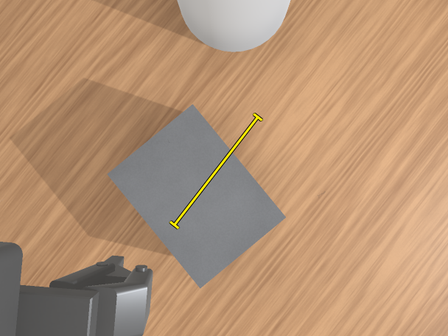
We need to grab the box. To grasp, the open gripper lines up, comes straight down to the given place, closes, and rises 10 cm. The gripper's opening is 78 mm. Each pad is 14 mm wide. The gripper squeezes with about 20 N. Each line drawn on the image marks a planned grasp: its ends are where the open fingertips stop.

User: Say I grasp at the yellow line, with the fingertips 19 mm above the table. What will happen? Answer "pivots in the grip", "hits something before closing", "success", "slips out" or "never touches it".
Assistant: hits something before closing
